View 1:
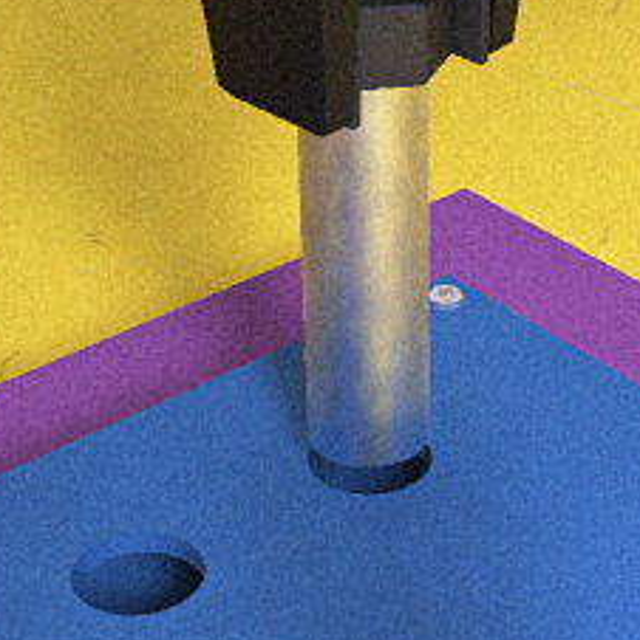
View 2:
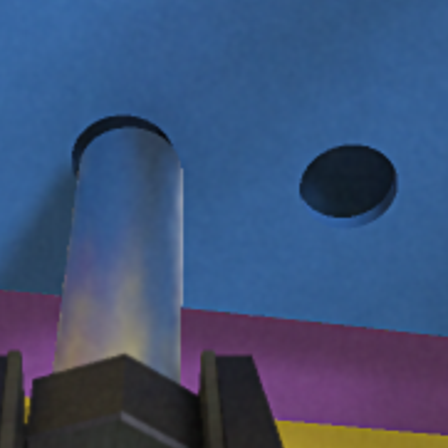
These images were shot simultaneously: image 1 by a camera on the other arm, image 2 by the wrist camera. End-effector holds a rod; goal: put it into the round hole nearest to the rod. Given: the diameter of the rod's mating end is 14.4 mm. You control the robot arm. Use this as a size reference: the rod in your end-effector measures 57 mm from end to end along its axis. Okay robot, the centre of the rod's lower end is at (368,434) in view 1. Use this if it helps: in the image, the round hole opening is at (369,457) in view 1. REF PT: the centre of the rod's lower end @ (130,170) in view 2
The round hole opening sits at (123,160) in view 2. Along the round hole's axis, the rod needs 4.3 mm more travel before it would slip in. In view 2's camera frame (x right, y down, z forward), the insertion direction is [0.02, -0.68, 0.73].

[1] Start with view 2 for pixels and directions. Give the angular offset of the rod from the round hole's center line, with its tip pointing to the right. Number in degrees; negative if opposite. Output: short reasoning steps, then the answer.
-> Tip at (130,170)
30 mm back along its center line: (120,311)
If it were straight, that would be at (129,304)
The difference has a component of 8.4 px to the left
At about 8.42 px/mm, that's 8.4 / 8.42 = 1.0 mm
Its back end leans asin(1.0 / 30) = 2° that way, so its tip points to the right
Final answer: 2
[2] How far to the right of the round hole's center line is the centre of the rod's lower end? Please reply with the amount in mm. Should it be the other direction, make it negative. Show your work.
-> Tip at (130,170), round hole at (123,160)
Gap along the axis ≈ 4.3 mm
Pushed straight in, it lands at (130,155)
Its miss has a component of 7.3 px to the right
Scale that way ≈ 6.96 px/mm
Offset = 7.3 / 6.96 = 1.0 mm
Final answer: 1.0
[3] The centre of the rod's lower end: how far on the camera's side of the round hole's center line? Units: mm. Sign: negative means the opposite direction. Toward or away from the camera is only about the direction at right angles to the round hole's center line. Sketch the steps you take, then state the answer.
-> View 2: tip at (130,170), round hole at (123,160)
View 1: tip at (368,434), round hole at (369,457)
Let g be the gap along the axis, d the offset away from view 2's camera, and s the offset to the right in view 2
s ≈ 1.0 mm
In view 2 it looks 1.5 mm out along the axis: 0.52 g + 0.86 d - 0.01 s = 1.5
In view 1 it looks 2.7 mm out along the axis: 0.81 g + 0.4 d - 0.42 s = 2.7
Solving: g = 4.3 mm, d = -0.8 mm
Final answer: 0.8
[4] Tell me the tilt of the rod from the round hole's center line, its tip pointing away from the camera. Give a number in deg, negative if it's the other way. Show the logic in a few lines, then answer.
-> Tip at (130,170)
30 mm back along its center line: (120,311)
If it were straight, that would be at (129,304)
The difference has a component of 7.7 px further from the camera
At about 6.54 px/mm, that's 7.7 / 6.54 = 1.2 mm
Its back end leans asin(1.2 / 30) = 2° that way, so its tip points nearer to the camera
Final answer: -2
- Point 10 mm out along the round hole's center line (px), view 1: (369,388)
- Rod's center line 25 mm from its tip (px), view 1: (365,246)
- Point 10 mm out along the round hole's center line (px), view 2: (122,197)
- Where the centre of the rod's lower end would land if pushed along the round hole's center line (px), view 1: (369,464)
